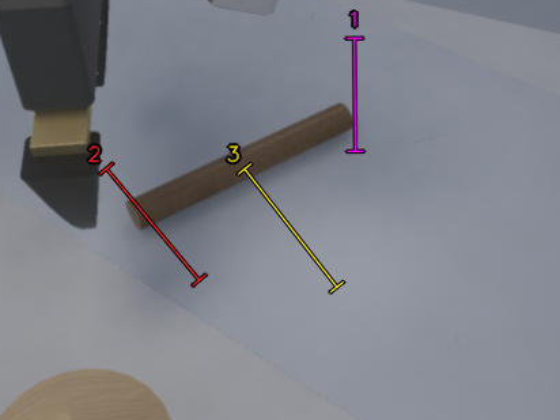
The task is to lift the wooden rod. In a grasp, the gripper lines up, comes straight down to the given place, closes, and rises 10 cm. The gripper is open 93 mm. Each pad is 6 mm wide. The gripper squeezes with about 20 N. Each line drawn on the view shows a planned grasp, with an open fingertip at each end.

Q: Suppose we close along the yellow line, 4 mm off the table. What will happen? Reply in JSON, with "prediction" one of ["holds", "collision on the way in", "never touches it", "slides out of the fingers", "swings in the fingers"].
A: {"prediction": "collision on the way in"}
